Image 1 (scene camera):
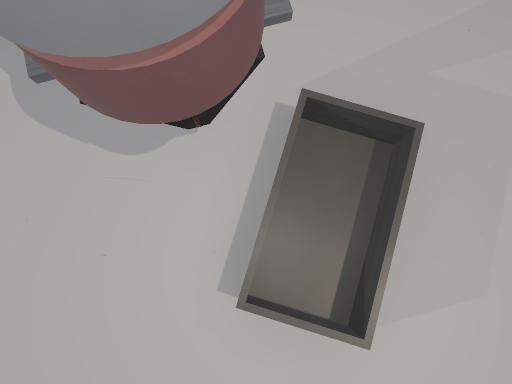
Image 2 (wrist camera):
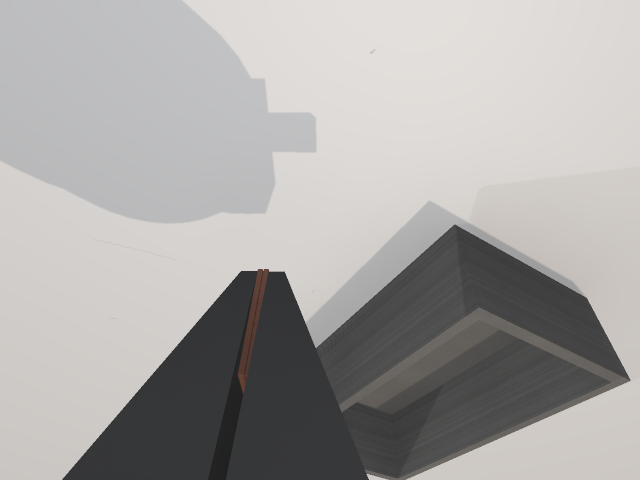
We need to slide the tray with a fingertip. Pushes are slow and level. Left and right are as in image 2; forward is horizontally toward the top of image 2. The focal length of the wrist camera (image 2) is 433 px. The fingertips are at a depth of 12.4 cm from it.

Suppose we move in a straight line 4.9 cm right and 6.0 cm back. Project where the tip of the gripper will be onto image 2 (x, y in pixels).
[408, 394]

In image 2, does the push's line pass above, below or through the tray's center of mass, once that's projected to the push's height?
Through it

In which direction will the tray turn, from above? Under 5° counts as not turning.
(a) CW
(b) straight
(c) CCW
b

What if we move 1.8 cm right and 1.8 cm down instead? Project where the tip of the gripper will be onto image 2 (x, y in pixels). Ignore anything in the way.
[329, 243]
